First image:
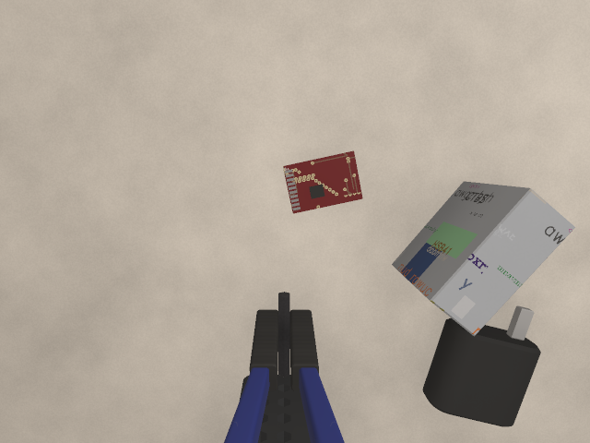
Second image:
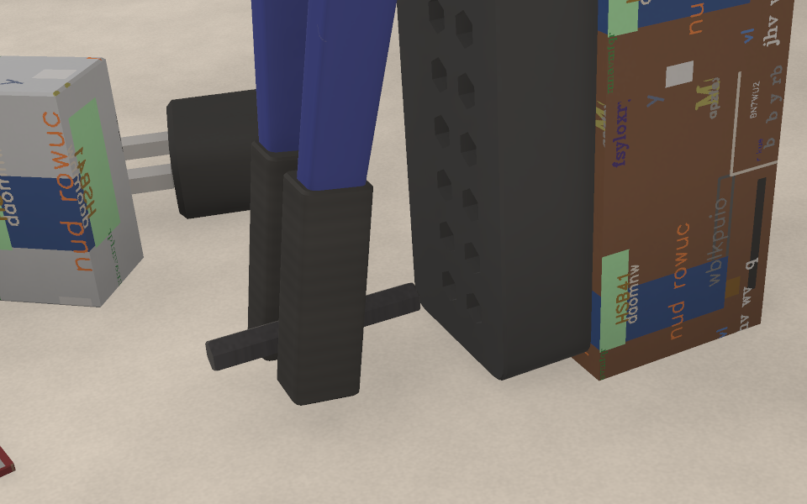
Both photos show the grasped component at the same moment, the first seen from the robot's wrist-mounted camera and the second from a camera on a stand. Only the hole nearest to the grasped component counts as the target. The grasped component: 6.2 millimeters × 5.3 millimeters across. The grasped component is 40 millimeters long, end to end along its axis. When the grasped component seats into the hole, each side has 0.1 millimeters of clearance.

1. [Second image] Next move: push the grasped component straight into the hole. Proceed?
Yes. It's lined up and straight, so push it straight in.
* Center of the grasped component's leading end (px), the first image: [284, 373]
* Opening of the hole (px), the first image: [284, 388]
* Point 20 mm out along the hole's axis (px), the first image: [284, 348]
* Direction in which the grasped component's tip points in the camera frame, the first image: [0.00, 0.99, 0.15]
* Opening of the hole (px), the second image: [449, 285]
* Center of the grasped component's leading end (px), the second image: [414, 296]
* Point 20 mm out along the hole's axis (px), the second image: [352, 315]
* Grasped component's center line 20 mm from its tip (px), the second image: [315, 325]
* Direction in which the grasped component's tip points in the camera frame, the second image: [0.90, -0.25, 0.36]
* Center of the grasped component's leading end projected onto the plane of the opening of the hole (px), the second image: [449, 285]
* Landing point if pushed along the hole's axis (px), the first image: [284, 387]
